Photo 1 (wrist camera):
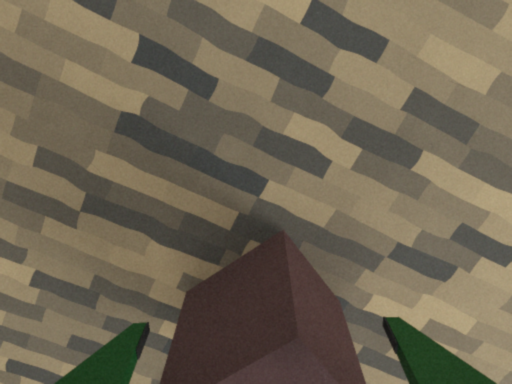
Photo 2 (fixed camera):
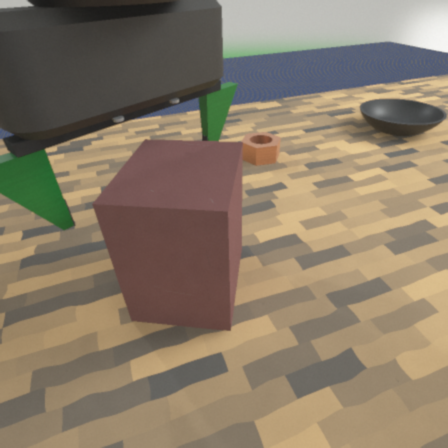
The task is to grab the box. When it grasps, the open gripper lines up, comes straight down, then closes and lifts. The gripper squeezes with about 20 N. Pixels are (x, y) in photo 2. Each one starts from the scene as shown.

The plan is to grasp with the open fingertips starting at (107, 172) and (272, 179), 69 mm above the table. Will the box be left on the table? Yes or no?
No

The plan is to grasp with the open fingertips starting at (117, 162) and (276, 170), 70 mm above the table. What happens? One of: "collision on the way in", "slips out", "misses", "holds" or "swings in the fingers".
holds

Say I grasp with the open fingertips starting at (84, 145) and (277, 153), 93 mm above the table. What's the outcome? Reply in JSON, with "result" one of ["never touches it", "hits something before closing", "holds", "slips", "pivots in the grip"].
{"result": "never touches it"}

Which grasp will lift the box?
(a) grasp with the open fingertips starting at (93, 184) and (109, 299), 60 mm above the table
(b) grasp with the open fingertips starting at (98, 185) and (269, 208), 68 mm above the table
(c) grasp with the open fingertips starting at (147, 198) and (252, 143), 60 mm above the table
(b)

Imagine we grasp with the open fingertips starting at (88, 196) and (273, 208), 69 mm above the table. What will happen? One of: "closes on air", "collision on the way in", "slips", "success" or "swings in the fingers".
success

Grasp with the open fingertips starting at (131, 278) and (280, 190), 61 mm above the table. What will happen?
It slips out as the fingers close.

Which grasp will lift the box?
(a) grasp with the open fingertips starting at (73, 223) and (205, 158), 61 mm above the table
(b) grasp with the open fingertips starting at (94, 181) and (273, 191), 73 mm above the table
(b)

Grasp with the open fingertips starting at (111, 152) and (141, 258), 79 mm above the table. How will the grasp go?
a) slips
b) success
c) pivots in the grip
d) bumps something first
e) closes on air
a

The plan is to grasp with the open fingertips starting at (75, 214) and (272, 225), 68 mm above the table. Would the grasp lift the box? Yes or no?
Yes
